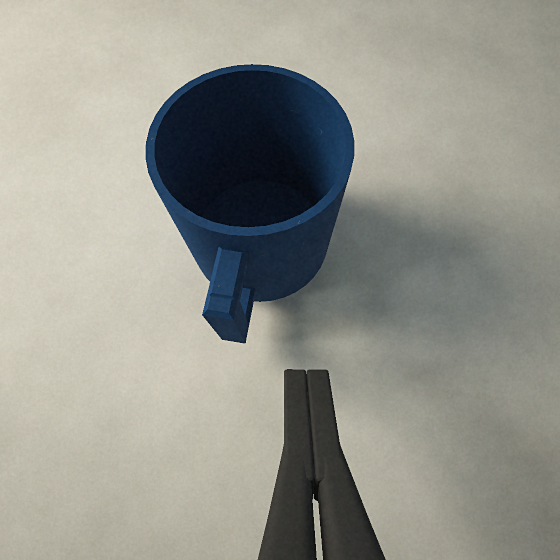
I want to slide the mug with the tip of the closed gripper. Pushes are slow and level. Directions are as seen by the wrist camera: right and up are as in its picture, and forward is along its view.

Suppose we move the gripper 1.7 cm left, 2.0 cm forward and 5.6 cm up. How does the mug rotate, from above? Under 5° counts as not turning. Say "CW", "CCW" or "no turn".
no turn
